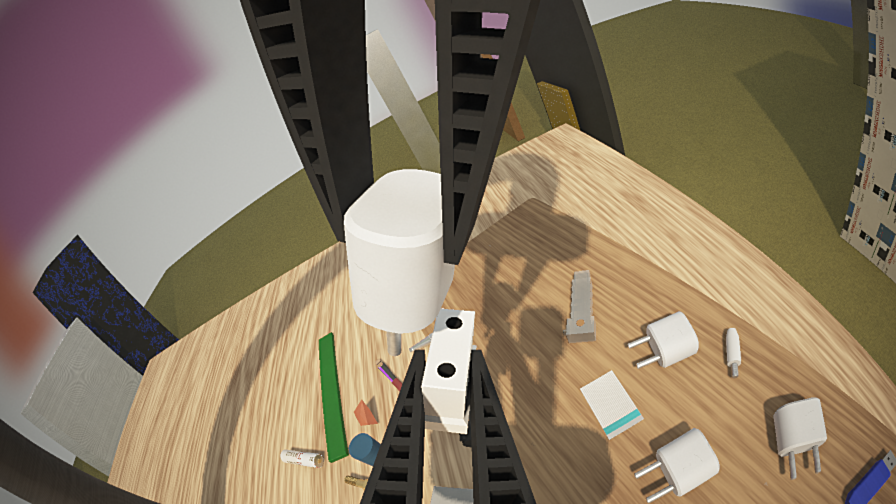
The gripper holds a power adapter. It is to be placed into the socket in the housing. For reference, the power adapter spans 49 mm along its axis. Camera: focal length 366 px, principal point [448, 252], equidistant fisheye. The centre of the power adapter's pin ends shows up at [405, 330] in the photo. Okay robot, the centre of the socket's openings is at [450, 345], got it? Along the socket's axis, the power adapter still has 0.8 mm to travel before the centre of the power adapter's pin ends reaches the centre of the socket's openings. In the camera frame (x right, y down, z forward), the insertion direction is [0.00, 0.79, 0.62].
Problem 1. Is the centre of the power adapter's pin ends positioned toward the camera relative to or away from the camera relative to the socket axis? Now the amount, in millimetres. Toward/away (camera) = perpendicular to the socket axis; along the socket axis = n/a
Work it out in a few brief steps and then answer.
Tip at [405, 330], socket at [450, 345]
Gap along the axis ≈ 0.8 mm
Pushed straight in, it lands at [405, 331]
Its miss has a component of 16.9 px away from the camera
Scale that way ≈ 2.41 px/mm
Offset = 16.9 / 2.41 = 7.0 mm
Final answer: 7.0 mm away

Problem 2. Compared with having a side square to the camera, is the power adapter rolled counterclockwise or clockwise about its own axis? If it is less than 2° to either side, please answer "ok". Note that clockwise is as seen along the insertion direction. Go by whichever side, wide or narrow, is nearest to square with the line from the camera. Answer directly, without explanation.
clockwise

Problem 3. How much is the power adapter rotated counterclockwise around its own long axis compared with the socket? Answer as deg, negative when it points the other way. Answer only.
-8

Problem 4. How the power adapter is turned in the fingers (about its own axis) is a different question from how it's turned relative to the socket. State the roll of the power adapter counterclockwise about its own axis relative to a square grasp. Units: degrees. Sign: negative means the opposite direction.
1

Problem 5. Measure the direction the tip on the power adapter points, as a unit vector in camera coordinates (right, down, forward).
[-0.09, 0.79, 0.61]

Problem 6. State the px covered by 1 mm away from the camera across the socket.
2.5

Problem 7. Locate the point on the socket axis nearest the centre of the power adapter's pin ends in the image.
[450, 343]
